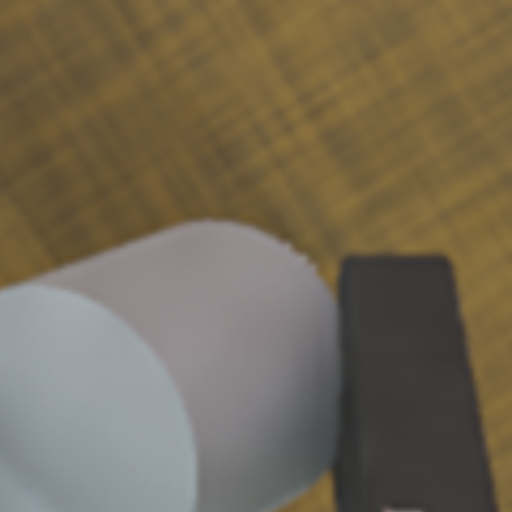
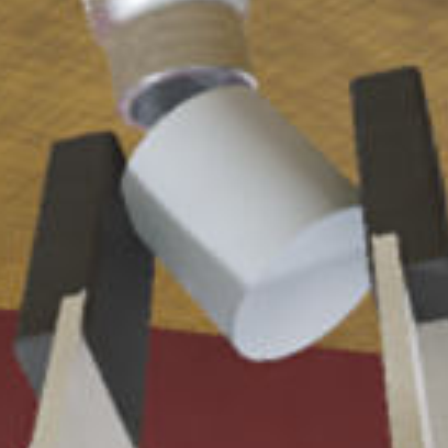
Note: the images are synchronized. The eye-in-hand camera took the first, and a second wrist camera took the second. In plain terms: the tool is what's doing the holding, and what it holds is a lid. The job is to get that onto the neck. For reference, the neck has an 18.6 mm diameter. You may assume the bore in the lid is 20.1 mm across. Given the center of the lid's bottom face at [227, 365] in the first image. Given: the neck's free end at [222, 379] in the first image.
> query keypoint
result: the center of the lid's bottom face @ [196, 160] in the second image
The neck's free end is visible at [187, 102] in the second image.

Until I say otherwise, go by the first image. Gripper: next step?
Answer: Tilt the lid's back end 29° right and 9° toward the top of the picture, pivoting on its leading end. Move the lid 0.0019 m toward the bottom of the picture. Then guide it straight on.
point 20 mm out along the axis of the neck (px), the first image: [218, 406]
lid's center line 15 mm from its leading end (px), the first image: [128, 412]
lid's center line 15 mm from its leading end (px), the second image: [265, 232]
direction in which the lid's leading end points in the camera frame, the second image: [-0.59, -0.62, 0.52]
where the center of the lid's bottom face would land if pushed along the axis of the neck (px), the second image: [187, 109]
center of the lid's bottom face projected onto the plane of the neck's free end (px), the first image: [228, 356]
